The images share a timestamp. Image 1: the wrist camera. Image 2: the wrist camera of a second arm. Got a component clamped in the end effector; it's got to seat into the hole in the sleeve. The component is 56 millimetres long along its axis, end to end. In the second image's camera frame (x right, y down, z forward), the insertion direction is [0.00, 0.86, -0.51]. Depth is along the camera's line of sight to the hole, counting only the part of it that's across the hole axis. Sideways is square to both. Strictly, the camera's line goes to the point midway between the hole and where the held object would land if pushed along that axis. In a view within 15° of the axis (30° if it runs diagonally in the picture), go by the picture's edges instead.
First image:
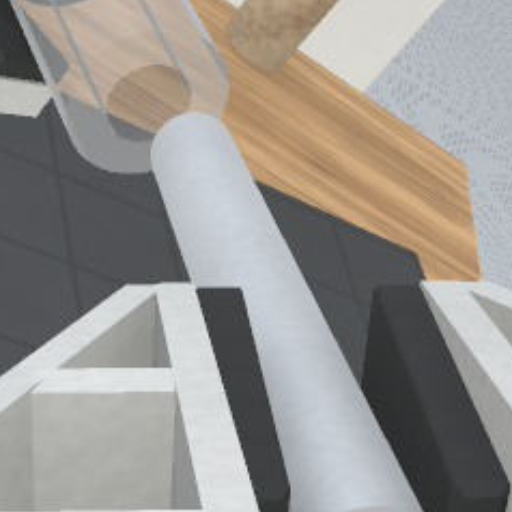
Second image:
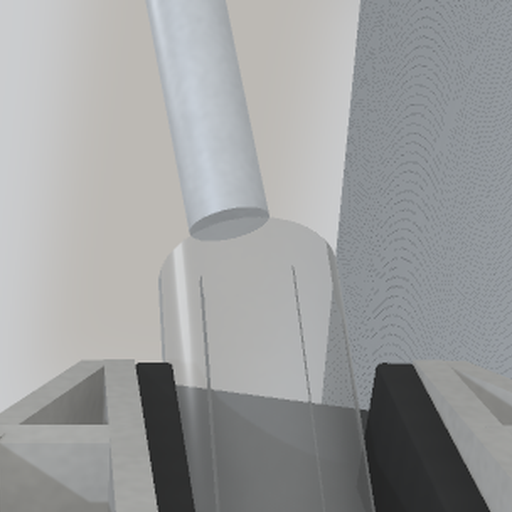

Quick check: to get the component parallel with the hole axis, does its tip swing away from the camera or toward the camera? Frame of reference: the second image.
Toward
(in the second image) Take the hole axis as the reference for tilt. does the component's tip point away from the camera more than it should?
yes
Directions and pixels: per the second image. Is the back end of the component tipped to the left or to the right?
left
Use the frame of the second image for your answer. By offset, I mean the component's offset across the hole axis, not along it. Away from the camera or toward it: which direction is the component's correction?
Toward the camera.
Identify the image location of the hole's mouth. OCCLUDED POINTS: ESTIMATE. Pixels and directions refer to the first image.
(148, 104)
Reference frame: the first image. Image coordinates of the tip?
(192, 153)
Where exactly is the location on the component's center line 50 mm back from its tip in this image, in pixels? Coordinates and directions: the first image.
(336, 494)
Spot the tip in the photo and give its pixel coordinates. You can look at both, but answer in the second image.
(229, 224)
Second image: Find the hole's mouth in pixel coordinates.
(247, 279)
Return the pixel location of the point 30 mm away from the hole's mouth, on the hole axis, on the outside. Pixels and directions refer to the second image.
(220, 17)
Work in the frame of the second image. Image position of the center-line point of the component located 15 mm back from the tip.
(195, 52)
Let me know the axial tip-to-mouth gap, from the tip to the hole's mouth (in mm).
6.7 mm
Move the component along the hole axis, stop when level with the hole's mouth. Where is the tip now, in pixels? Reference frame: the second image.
(235, 290)
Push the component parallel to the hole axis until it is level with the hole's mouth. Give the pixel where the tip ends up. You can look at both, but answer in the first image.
(165, 102)
